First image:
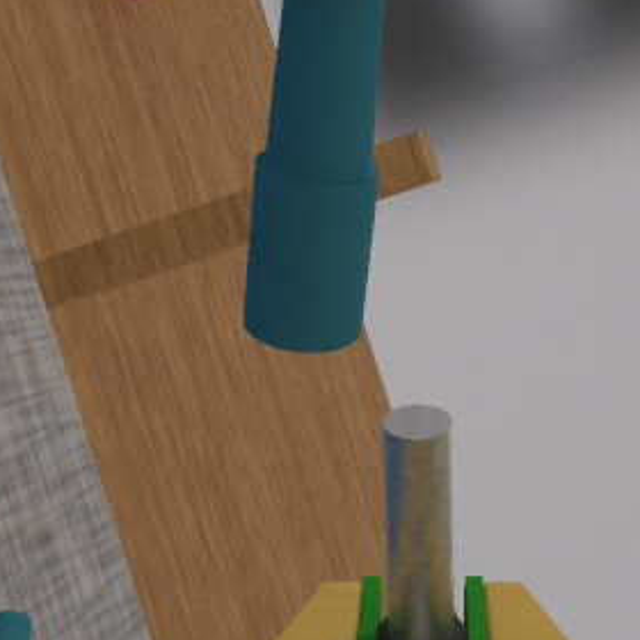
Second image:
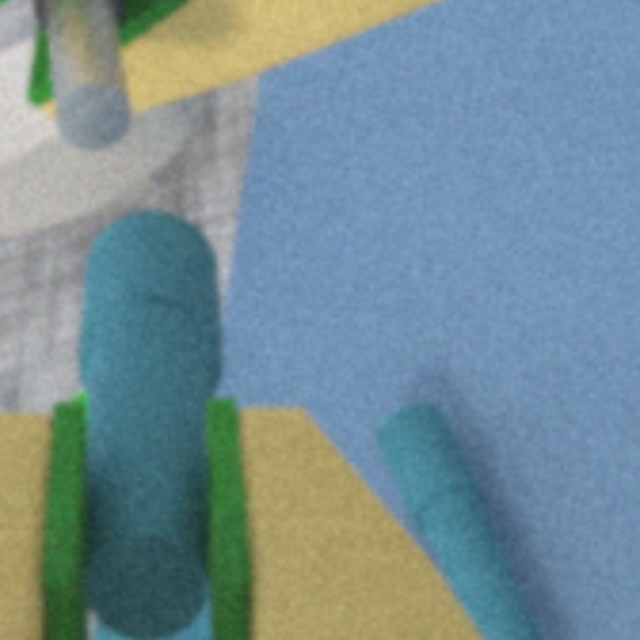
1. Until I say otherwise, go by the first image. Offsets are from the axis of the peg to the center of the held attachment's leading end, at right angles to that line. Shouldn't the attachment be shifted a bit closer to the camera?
Yes
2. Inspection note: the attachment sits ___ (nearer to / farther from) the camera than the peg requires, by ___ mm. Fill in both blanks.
Farther from, 4 mm
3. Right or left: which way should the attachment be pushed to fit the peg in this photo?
It should be pushed to the right.
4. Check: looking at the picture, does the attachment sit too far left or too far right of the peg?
Too far left
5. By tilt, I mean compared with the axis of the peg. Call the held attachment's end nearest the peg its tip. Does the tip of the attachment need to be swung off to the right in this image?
Yes.
